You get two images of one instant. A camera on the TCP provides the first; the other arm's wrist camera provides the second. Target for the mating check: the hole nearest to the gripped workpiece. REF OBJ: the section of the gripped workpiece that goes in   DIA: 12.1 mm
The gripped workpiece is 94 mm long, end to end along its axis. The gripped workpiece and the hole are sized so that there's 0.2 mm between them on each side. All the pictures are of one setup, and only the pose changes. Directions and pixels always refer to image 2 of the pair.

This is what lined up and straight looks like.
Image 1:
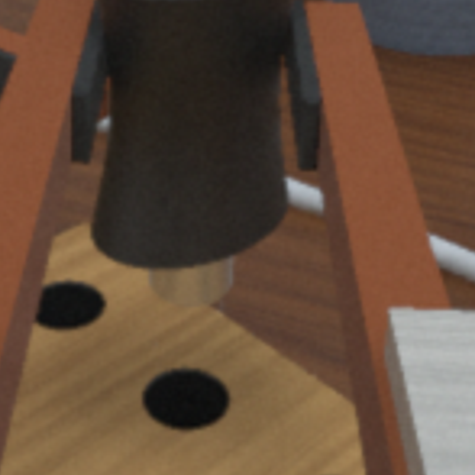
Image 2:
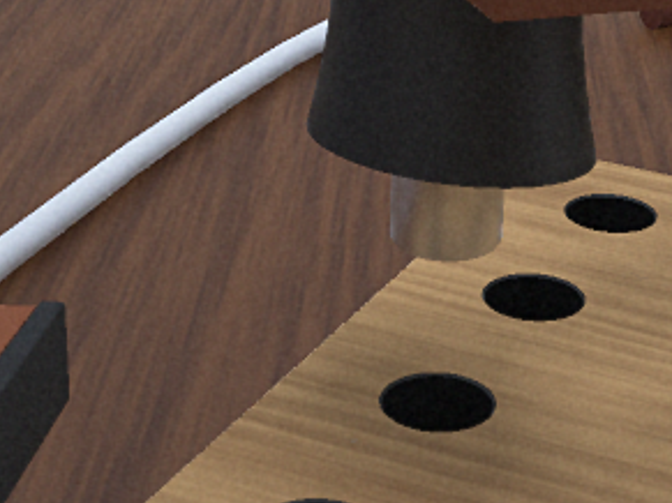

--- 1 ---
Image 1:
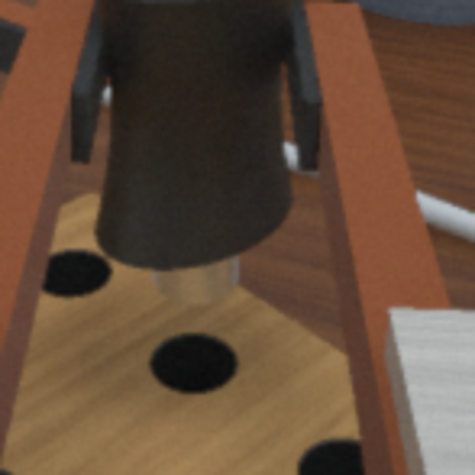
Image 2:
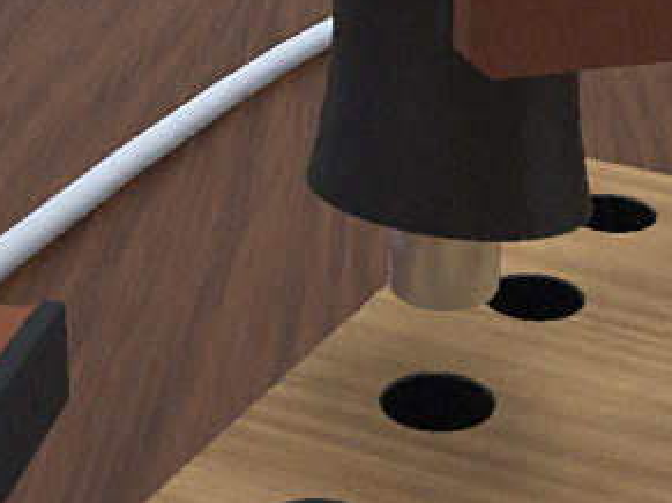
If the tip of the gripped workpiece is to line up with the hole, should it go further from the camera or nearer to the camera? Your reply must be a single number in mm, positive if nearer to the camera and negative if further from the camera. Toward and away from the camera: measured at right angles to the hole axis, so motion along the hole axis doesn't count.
0.0

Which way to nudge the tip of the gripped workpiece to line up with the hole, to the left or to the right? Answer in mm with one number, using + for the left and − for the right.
0.0

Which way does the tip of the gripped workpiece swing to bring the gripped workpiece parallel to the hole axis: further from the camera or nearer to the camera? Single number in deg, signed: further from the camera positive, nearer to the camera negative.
0.0
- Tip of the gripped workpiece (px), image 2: (443,286)
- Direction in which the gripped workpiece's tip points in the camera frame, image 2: [-0.07, 0.92, 0.39]
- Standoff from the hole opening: 14.4 mm

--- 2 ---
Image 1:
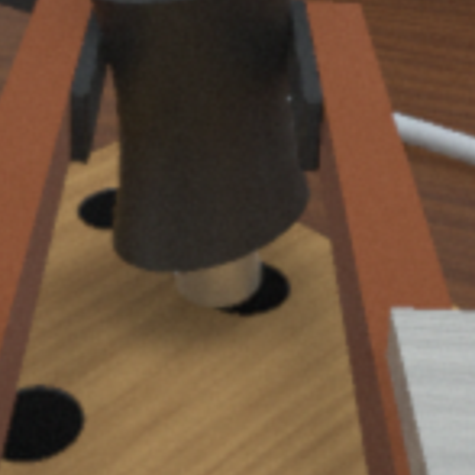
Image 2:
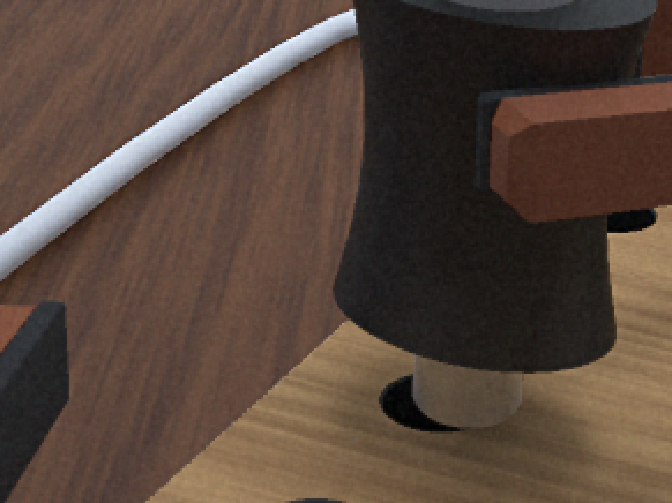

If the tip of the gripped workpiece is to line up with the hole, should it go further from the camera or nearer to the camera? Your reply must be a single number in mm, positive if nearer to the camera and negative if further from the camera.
-2.9

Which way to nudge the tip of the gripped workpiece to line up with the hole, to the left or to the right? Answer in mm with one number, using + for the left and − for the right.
3.2

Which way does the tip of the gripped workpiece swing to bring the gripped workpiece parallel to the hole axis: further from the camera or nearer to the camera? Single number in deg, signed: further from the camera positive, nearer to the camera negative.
-3.0
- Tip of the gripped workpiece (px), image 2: (466,398)
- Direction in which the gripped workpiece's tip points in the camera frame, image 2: [-0.09, 0.90, 0.44]
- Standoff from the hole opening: 2.3 mm

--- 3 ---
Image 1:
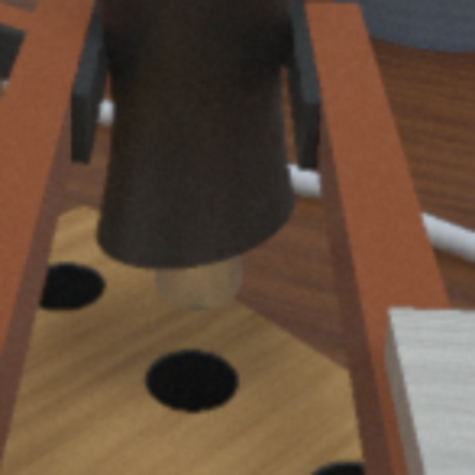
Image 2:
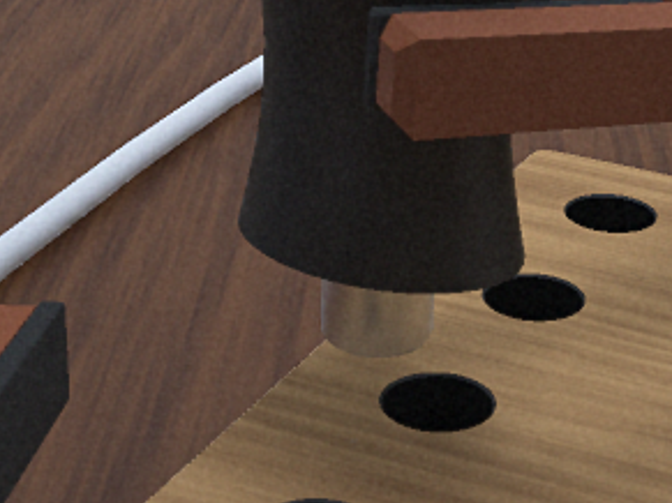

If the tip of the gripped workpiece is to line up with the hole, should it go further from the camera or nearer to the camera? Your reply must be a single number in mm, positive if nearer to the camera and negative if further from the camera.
-2.3

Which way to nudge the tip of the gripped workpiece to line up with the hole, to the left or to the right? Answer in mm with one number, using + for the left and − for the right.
-7.1

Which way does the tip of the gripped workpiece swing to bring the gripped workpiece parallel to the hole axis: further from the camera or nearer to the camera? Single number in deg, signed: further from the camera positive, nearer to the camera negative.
-1.5
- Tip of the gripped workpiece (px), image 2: (376,330)
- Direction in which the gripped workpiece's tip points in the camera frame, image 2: [-0.08, 0.91, 0.41]
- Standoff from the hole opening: 10.0 mm
